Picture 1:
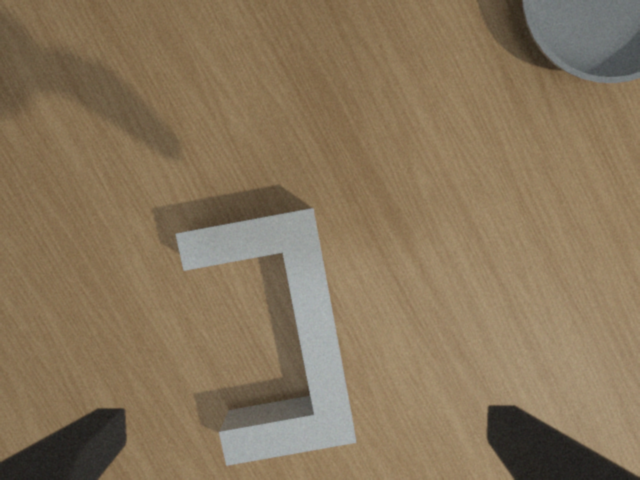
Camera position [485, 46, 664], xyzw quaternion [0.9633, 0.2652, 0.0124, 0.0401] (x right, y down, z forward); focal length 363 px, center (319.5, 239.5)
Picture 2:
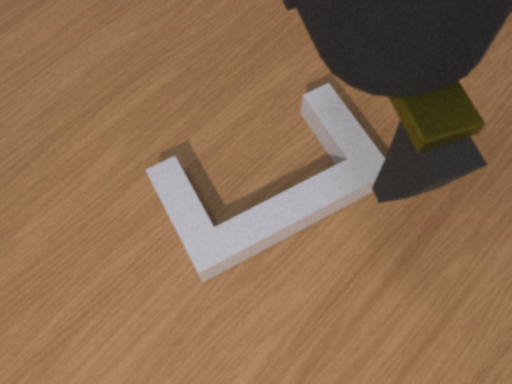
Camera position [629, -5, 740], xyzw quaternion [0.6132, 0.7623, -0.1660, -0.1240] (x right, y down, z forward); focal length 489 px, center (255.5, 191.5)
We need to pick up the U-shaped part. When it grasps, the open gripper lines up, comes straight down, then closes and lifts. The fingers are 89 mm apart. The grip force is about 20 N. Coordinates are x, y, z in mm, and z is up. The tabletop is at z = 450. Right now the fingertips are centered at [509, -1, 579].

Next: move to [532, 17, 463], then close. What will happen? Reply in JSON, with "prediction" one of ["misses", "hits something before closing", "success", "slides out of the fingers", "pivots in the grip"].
{"prediction": "success"}
